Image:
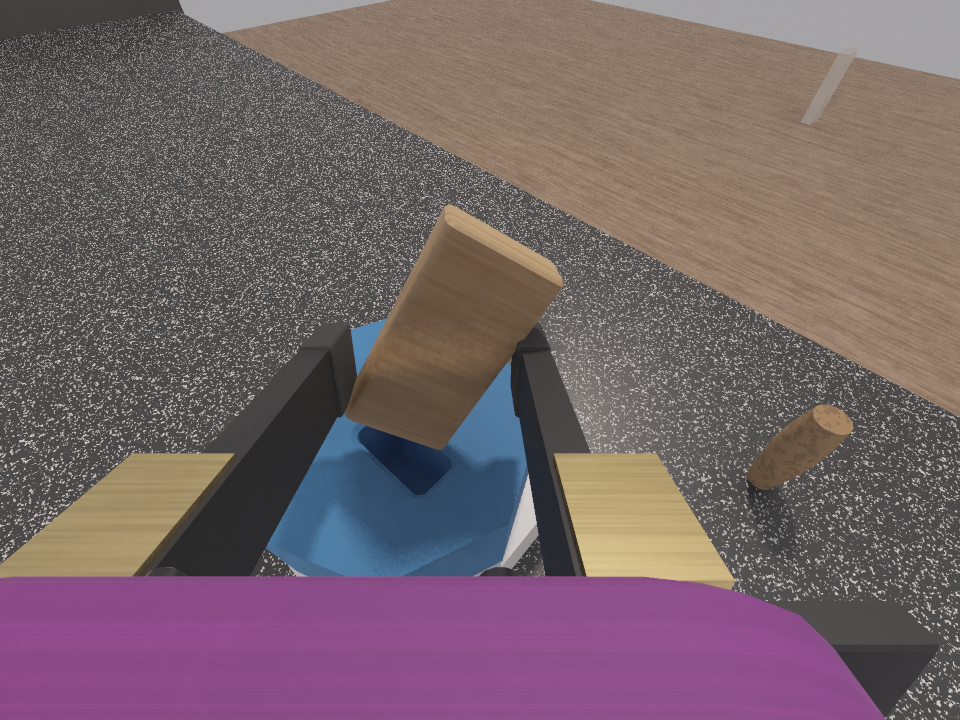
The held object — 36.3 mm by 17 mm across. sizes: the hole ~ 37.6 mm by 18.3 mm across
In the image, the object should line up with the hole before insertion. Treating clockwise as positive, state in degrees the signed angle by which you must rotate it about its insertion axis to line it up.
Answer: +42°
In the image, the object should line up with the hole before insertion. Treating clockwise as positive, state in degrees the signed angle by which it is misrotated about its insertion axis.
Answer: -42°
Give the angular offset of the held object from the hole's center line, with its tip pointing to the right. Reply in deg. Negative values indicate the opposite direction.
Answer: -34
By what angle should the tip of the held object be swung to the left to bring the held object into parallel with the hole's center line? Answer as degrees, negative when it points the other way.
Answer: -34
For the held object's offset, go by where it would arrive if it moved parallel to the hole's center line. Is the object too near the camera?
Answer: No
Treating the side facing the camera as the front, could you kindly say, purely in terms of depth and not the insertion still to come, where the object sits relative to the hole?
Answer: Behind it
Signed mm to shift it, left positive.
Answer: 0.7 mm
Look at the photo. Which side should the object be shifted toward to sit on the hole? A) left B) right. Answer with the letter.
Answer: A
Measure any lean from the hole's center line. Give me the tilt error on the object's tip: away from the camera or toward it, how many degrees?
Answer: Toward the camera, 5°
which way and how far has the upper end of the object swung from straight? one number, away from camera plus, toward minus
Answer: +5°
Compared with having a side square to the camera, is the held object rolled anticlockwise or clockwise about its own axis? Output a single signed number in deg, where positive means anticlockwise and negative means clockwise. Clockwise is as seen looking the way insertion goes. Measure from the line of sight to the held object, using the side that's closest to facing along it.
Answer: +17
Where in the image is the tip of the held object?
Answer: (397, 419)
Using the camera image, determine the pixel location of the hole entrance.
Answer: (402, 447)
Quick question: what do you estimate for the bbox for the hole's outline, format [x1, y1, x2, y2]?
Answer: [352, 404, 455, 497]
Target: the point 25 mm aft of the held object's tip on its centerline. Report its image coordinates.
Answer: (428, 368)
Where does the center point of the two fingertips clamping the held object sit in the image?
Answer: (433, 356)
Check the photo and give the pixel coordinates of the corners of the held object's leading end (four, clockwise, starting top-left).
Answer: (353, 388), (440, 420), (441, 450), (345, 418)
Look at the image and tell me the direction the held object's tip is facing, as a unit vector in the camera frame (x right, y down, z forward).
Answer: [-0.50, 0.72, 0.48]
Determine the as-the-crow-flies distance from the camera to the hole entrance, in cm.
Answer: 16.4 cm
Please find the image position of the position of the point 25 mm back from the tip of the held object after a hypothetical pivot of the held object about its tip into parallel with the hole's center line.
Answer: (384, 376)
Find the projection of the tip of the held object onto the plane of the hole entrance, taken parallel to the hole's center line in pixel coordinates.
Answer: (403, 442)
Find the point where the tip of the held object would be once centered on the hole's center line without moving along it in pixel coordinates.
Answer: (396, 425)
